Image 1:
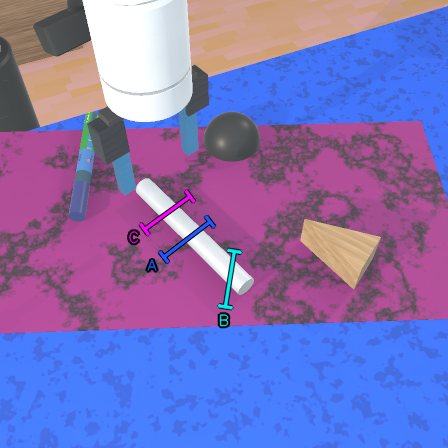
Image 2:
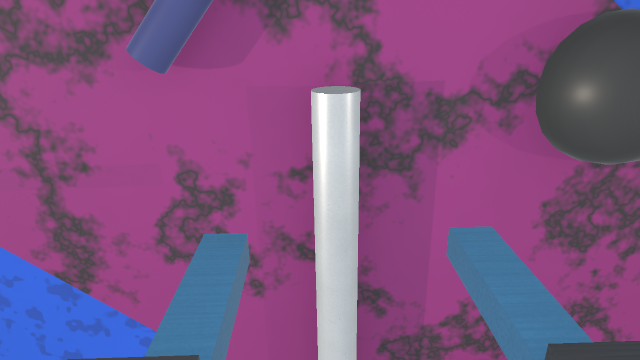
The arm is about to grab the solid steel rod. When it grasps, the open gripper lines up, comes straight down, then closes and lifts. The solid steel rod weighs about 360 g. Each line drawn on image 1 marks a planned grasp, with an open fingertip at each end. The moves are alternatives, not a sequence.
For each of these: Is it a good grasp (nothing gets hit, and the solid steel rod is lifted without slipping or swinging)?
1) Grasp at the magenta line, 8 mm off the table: Yes.
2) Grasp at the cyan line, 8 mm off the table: No.
